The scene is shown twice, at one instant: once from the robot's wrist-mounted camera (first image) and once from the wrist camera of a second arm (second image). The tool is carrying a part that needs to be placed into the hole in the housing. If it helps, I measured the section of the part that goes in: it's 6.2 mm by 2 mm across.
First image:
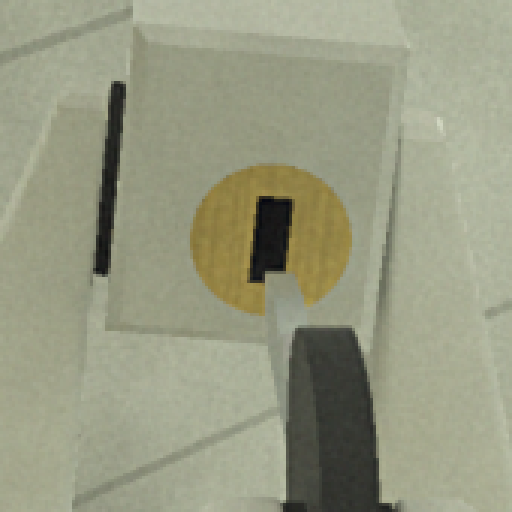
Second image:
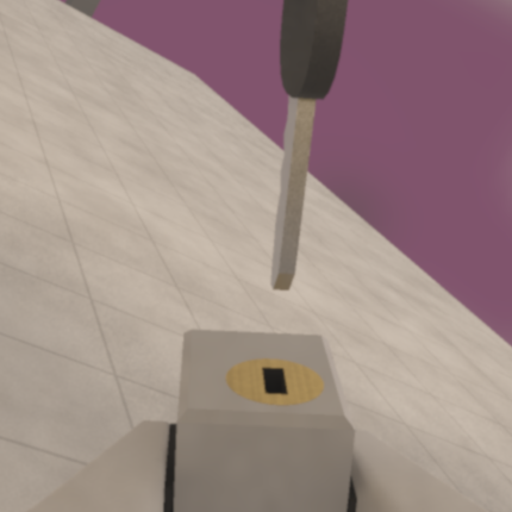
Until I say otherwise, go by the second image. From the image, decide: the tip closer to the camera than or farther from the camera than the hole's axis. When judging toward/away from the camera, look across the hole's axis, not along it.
Farther
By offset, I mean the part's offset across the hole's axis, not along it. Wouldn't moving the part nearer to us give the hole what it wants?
Yes
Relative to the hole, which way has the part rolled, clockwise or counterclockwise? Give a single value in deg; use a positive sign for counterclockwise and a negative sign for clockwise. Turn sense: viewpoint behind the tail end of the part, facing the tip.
5
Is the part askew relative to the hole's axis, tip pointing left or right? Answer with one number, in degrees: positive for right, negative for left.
-2
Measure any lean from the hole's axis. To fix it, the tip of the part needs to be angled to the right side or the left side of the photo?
It needs to be angled to the right side.
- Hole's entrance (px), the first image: (270, 240)
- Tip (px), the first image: (278, 285)
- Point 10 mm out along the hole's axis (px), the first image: (276, 291)
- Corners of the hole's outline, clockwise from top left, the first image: (257, 194), (294, 198), (284, 285), (247, 282)
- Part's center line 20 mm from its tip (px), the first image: (306, 413)
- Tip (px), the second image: (279, 287)
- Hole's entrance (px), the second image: (274, 380)
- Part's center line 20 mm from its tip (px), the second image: (298, 125)
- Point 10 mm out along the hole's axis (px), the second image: (280, 306)
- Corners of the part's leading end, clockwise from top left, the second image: (270, 284), (286, 284), (289, 290), (272, 289)
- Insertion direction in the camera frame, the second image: [-0.04, 0.95, 0.30]
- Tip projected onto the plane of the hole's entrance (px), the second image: (273, 376)
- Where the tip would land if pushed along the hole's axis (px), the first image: (271, 224)
